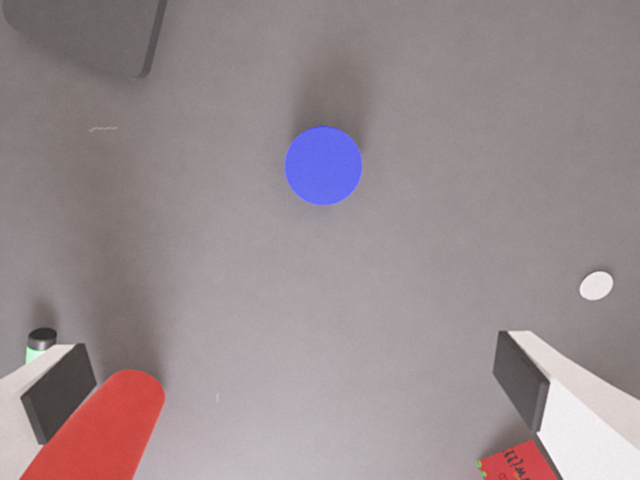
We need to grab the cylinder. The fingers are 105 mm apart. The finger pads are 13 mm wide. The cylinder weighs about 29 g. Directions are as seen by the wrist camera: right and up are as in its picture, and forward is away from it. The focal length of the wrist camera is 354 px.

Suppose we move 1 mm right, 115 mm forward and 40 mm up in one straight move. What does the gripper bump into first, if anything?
Nothing
